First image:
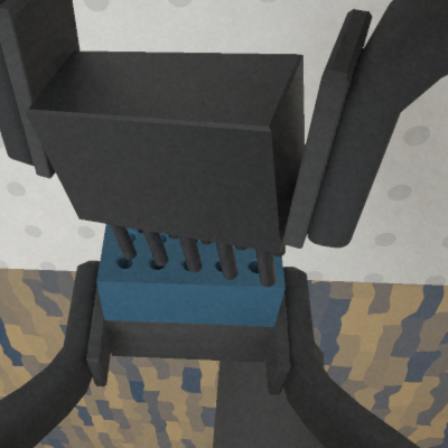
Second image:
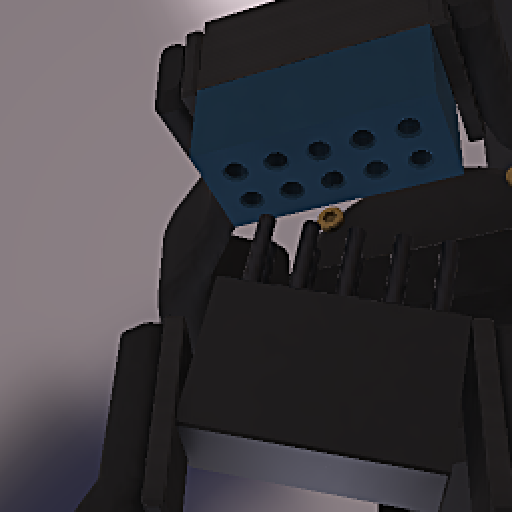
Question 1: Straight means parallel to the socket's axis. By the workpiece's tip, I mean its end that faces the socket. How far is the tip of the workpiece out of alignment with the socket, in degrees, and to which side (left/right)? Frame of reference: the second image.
11 degrees, right
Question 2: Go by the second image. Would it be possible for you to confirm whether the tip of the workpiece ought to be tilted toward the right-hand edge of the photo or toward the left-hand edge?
It ought to be tilted toward the left-hand edge.
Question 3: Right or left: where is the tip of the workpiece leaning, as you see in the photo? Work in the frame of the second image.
right
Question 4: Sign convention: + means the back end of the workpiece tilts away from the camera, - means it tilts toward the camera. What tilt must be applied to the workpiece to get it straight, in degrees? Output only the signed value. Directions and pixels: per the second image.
-4
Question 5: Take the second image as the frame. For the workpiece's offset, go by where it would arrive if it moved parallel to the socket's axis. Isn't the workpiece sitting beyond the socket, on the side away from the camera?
Yes
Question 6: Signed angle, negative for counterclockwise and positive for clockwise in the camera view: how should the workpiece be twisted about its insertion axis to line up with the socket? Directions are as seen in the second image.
-19°
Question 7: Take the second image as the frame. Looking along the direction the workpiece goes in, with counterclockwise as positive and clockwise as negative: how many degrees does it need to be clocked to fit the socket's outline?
19°
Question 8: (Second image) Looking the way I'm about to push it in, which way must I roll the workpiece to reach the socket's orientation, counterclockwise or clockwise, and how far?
Counterclockwise, 19°.
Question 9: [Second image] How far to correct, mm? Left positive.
3 mm
